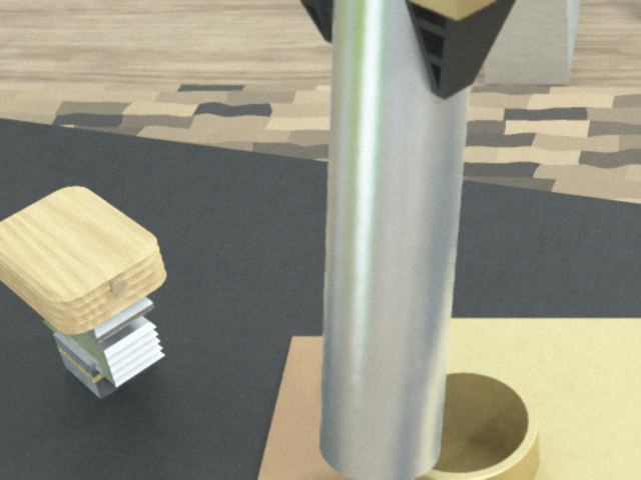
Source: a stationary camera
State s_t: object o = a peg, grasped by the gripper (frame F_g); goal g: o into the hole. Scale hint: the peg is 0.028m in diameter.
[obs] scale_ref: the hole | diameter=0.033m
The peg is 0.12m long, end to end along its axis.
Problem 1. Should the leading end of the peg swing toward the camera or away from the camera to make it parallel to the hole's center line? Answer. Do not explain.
Away
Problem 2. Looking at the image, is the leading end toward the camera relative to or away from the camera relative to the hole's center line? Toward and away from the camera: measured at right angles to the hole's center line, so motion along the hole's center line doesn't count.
Toward
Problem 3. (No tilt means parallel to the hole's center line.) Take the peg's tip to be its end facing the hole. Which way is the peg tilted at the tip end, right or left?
Left
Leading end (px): (378, 454)
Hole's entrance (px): (460, 420)
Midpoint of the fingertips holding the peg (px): (395, 61)
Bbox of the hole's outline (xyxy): [392, 372, 528, 472]
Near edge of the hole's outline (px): (468, 472)
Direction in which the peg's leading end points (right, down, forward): [-0.03, 0.91, 0.41]
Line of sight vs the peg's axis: 56°
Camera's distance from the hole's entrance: 29.5 cm
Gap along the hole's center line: 5.6 mm
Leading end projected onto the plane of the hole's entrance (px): (381, 470)
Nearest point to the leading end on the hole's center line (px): (458, 404)
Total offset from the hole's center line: 23.9 mm
